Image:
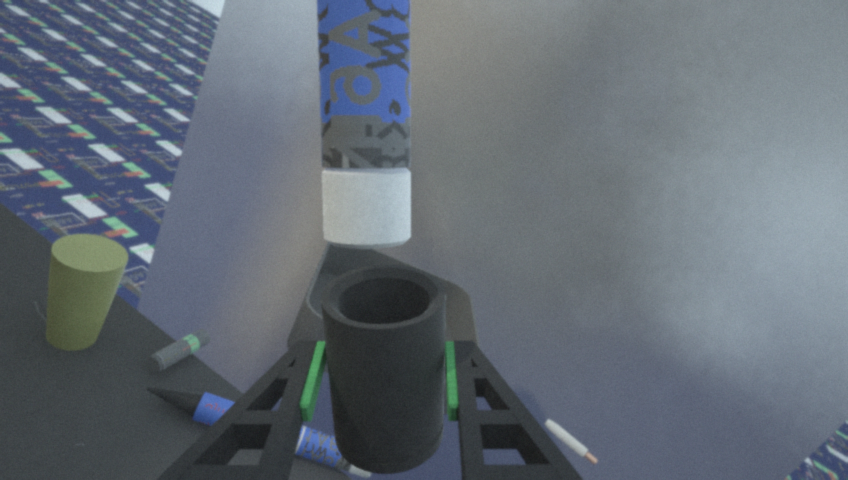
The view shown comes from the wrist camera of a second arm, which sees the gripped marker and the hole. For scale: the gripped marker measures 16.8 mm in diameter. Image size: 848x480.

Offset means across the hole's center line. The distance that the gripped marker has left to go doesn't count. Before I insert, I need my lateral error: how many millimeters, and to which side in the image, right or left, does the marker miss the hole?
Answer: 2.7 mm, left

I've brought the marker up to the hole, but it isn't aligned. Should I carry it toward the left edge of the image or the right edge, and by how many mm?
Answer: The right edge, 2.7 mm

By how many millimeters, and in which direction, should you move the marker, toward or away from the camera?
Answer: 4.4 mm toward the camera

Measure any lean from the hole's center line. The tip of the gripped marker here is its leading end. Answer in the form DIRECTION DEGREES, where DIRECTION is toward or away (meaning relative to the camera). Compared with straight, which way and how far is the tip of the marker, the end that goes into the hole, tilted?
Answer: toward 14

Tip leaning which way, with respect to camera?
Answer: Toward the camera.

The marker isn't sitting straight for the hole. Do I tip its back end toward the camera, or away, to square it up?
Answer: Toward

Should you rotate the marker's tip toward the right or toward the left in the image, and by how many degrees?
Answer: Toward the right, 2°

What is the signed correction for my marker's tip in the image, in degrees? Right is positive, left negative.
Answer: 2°
